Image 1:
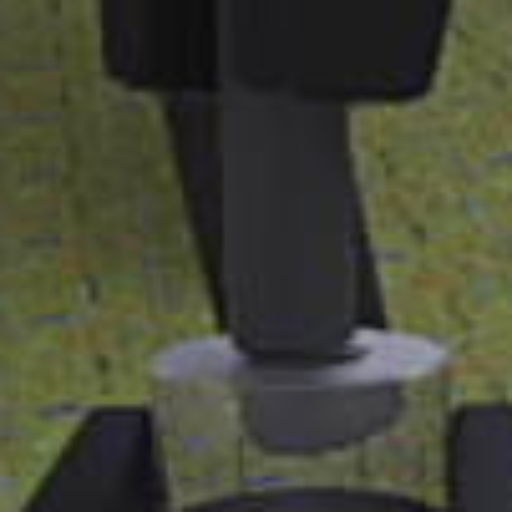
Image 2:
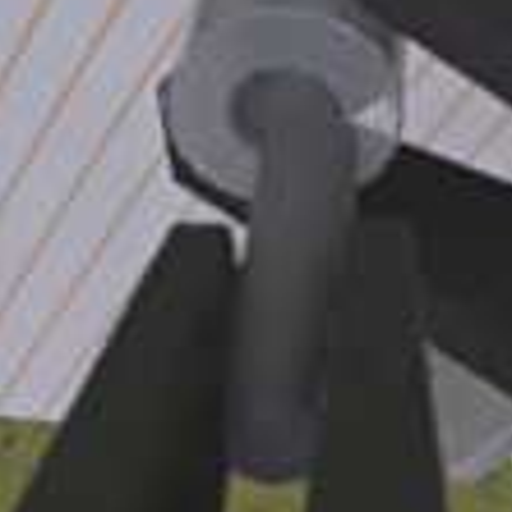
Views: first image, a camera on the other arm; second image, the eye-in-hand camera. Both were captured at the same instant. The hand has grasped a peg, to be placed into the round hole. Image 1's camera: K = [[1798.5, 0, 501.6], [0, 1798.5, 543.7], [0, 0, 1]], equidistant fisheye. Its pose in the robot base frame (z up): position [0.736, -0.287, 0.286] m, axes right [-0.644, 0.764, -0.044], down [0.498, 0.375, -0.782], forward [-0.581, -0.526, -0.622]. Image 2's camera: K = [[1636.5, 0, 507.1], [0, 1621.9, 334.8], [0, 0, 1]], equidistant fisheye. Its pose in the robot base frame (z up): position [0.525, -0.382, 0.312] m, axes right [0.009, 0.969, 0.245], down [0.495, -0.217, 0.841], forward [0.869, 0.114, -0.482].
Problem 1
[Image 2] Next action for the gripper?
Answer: Shift the peg 3 mm left and 2 mm towards the camera. Then guide it straight in.
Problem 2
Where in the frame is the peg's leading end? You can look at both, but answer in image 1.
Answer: (293, 353)
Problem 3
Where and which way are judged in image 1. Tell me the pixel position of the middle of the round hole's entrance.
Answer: (299, 354)
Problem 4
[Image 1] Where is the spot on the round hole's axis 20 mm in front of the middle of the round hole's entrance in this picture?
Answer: (294, 106)
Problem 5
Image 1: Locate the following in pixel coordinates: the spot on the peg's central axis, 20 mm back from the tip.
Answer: (284, 99)
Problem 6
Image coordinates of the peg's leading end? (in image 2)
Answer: (312, 140)
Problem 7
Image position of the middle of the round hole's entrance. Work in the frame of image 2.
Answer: (283, 113)
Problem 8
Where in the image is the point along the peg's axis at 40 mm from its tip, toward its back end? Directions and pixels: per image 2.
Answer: (274, 421)
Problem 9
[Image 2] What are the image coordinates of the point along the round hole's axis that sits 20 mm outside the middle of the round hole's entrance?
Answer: (265, 236)
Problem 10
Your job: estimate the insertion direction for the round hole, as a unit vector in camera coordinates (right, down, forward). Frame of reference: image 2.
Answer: [-0.03, -0.67, 0.74]
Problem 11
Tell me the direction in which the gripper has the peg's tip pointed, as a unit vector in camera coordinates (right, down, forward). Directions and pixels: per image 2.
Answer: [-0.01, -0.68, 0.74]
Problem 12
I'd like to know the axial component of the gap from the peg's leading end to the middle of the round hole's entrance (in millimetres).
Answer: 1 mm
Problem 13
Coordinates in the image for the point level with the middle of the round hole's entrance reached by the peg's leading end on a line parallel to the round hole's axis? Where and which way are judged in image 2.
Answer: (312, 136)
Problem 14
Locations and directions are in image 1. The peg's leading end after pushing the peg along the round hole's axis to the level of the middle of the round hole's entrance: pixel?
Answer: (293, 364)
